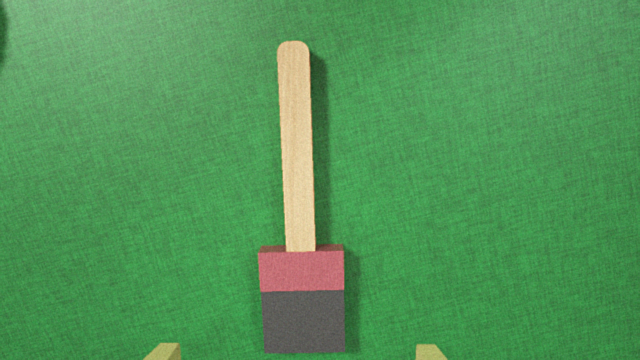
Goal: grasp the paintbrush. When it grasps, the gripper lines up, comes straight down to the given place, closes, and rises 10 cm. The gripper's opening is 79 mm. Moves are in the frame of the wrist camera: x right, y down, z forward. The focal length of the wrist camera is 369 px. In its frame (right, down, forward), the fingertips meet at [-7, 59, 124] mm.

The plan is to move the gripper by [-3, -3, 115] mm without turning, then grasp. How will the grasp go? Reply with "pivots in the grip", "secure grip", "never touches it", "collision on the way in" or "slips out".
secure grip
